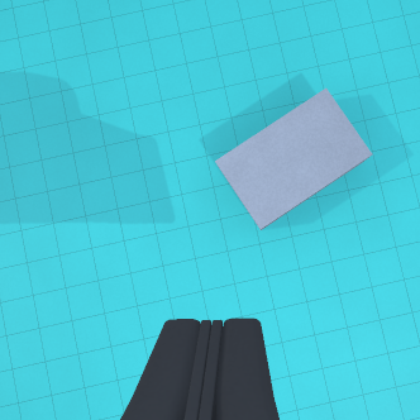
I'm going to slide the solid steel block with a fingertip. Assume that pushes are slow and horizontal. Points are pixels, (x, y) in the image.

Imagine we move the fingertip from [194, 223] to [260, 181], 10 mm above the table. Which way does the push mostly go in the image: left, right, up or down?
right

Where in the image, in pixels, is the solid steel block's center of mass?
[292, 162]

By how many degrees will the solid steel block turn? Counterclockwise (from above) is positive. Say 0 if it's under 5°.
0
